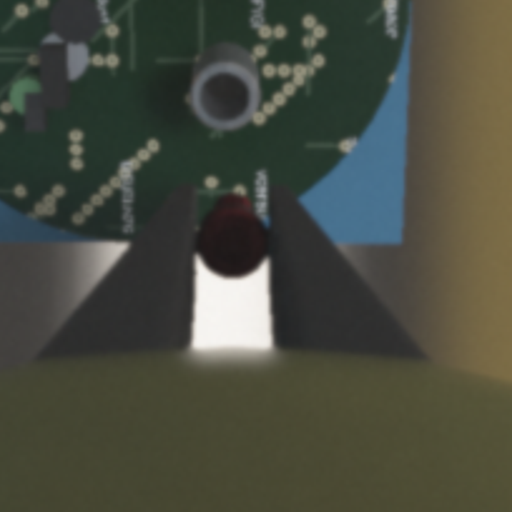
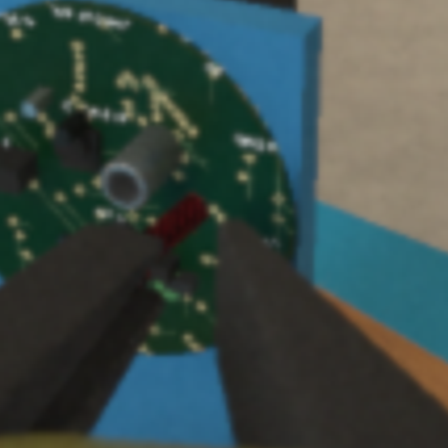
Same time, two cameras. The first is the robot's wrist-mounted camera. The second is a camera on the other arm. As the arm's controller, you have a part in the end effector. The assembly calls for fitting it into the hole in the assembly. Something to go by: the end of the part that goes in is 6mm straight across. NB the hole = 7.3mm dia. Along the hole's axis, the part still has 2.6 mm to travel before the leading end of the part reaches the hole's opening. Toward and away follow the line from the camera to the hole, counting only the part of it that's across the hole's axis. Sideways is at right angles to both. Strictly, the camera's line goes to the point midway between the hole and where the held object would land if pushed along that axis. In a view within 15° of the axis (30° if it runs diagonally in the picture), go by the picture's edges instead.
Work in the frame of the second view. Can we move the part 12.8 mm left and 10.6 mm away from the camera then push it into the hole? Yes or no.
No. Swing the part's tail end 7° right and 5° toward the camera, pivoting on its leading end. Then make that move, and guide it straight in.
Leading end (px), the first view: x=232, y=211
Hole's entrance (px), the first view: x=224, y=96
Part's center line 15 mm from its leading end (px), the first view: x=232, y=229
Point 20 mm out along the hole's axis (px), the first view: x=223, y=130
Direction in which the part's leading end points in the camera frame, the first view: [-0.01, -0.15, 0.99]
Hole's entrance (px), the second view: x=123, y=187
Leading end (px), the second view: x=196, y=208
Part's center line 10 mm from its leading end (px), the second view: x=166, y=233
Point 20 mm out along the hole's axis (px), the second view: x=73, y=240
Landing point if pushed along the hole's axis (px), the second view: x=202, y=201
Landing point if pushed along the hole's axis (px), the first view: x=232, y=206
